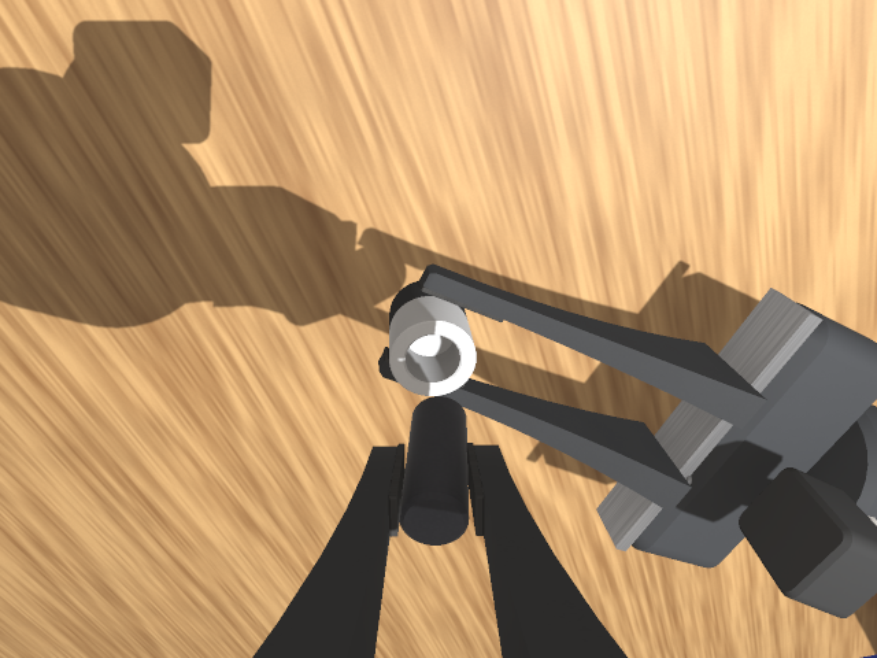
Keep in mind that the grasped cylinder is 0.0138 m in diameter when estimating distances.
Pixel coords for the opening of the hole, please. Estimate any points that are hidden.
[433, 360]

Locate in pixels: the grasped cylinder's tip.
[439, 417]

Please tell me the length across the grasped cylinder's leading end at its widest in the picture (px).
47 px

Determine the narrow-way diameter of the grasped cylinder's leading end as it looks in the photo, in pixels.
39 px

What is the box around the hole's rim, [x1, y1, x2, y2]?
[405, 335, 460, 383]

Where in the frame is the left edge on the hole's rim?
[405, 363]

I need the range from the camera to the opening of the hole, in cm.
16.6 cm

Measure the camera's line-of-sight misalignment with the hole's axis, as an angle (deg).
30°

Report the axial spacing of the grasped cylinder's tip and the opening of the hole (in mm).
24.9 mm

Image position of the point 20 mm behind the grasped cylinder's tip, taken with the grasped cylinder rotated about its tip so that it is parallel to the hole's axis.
[446, 470]

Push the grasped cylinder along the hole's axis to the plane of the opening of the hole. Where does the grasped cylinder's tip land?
[432, 366]

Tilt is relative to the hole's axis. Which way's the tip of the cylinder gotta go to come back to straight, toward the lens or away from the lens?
Toward

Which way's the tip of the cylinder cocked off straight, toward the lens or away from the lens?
Away

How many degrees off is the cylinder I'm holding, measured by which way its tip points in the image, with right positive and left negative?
6°

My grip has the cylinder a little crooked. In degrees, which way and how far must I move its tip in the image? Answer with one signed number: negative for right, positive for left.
6°

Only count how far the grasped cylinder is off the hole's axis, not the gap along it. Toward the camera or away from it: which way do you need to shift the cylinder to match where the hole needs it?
Toward

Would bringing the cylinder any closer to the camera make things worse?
No
